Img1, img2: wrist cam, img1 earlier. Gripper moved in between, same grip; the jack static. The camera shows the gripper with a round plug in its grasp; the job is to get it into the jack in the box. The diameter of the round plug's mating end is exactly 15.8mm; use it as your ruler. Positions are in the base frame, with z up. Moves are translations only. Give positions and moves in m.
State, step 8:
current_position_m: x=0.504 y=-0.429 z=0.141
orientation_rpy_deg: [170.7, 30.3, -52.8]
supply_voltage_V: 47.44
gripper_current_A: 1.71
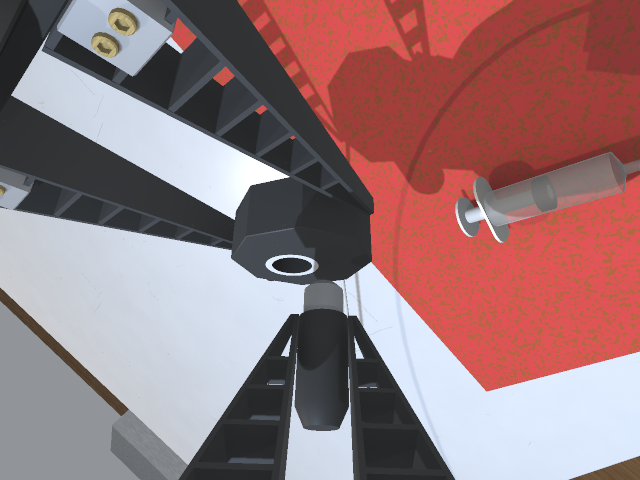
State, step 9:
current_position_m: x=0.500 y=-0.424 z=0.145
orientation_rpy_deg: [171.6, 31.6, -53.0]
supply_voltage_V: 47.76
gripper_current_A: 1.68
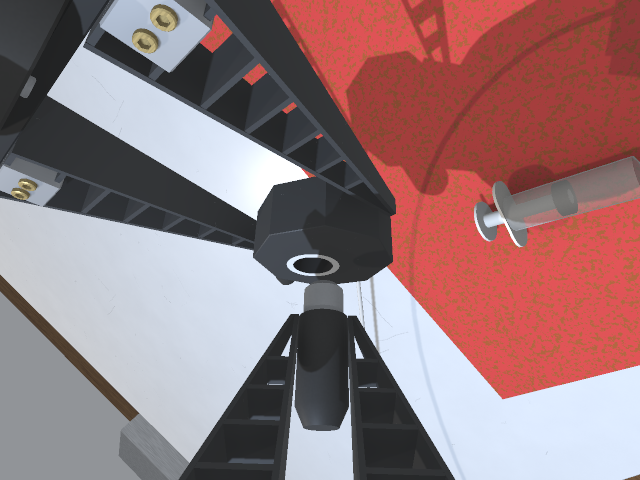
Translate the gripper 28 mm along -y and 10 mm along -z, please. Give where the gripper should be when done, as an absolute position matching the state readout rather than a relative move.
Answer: x=0.500 y=-0.452 z=0.135
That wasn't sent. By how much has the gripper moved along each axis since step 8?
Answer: x=-0.004 y=0.005 z=0.004
